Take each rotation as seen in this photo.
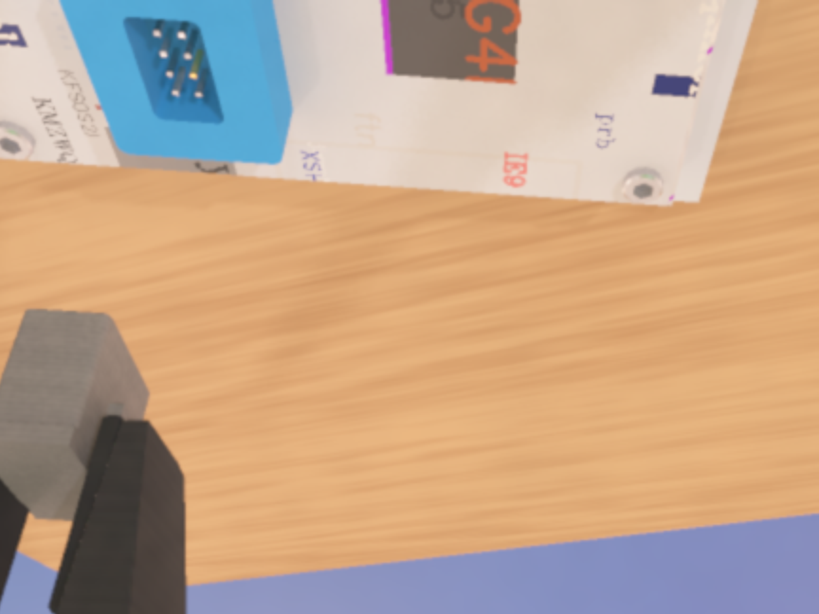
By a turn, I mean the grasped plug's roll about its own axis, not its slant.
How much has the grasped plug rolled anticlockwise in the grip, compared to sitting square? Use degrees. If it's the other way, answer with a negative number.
-4.7

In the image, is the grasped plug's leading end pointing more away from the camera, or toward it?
Away
